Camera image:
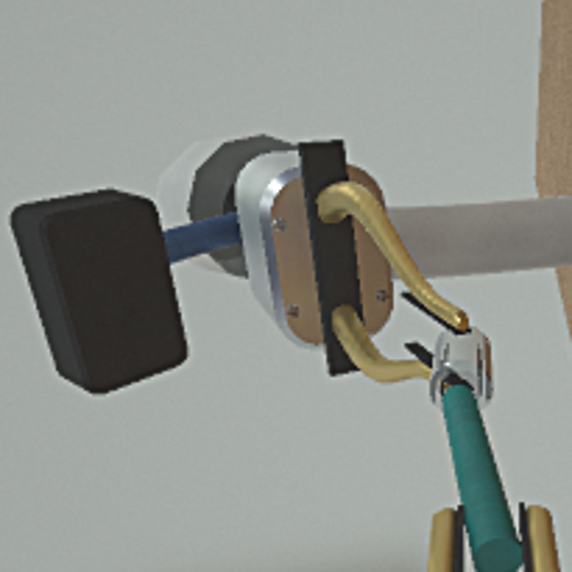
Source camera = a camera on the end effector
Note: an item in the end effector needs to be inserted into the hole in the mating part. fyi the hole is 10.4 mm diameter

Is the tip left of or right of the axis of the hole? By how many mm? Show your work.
Tip at (458, 401), hole at (461, 390)
Gap along the axis ≈ 2.9 mm
Pushed straight in, it lands at (459, 395)
Its miss has a component of 1.9 px left
Scale that way ≈ 4.13 px/mm
Offset = 1.9 / 4.13 = 0.5 mm
Answer: Left, 0.5 mm
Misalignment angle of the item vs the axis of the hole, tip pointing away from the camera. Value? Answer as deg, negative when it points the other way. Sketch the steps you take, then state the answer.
If it were straight, the item would be seen about 26° from end-on
It's seen about 25° from end-on
Its rear end leans 26 - 25 = 1° toward the camera, so its tip points away from the camera
Answer: 1
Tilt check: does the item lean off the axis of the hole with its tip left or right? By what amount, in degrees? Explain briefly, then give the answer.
Tip at (458, 401)
50 mm back along its center line: (487, 516)
If it were straight, that would be at (452, 523)
The difference has a component of 34.1 px right
At about 5.64 px/mm, that's 34.1 / 5.64 = 6.0 mm
Its rear end leans asin(6.0 / 50) = 7° that way, so its tip points left
Answer: Left, 7°
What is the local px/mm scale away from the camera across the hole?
3.7
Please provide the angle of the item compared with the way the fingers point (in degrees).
7°
